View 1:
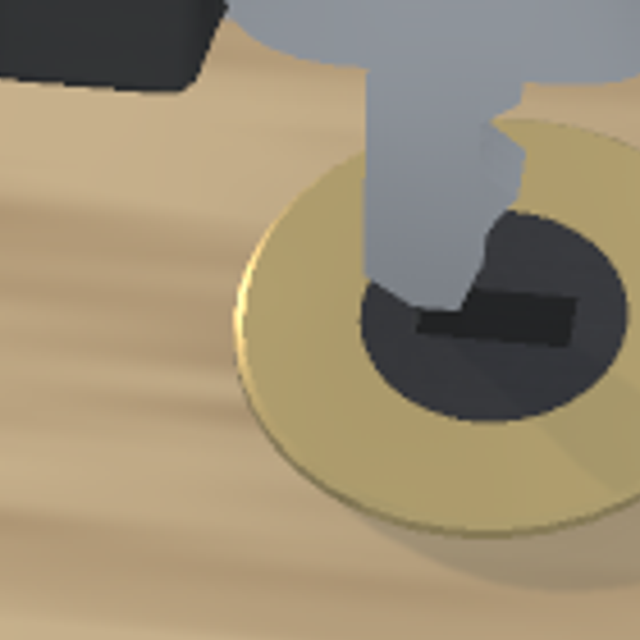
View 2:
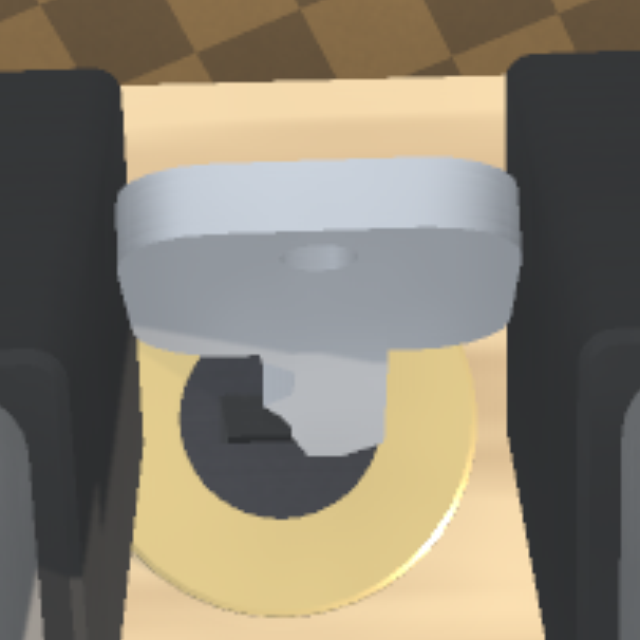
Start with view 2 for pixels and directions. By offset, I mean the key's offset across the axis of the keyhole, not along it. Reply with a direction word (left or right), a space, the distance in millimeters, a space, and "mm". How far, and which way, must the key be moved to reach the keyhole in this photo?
left 3 mm
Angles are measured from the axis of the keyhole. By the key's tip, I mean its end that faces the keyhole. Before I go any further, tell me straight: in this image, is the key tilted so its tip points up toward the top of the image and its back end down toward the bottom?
No
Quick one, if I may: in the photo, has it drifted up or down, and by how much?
Down, 1 mm
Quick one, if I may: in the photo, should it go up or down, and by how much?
Up, 1 mm
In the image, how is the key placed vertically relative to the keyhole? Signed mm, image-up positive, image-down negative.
-1 mm
